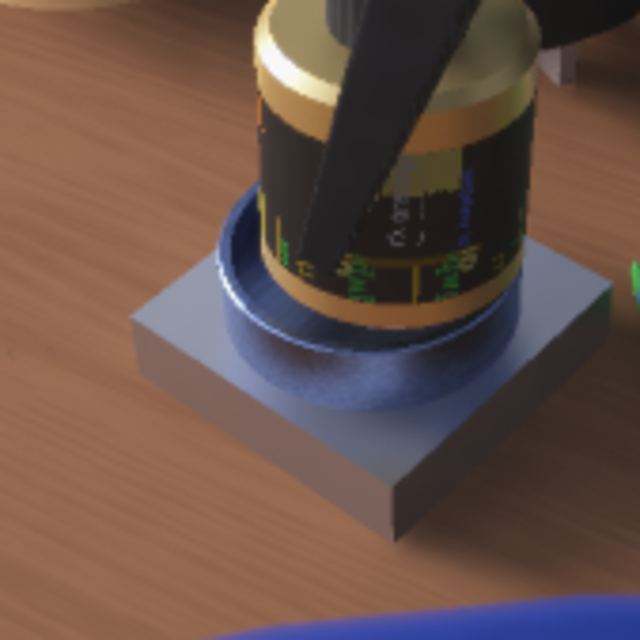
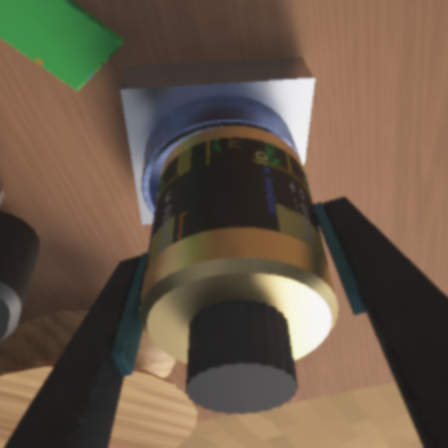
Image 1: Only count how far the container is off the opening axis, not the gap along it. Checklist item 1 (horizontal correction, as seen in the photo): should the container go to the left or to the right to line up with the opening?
Left
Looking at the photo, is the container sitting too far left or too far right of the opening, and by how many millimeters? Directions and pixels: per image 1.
Too far right, 4 mm
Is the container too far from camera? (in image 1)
No
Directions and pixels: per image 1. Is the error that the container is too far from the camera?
No
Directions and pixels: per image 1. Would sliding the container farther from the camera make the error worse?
No
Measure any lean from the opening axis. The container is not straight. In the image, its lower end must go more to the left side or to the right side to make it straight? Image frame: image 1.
right
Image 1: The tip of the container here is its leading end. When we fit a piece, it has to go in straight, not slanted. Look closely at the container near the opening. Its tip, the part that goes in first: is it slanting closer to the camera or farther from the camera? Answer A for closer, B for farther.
A
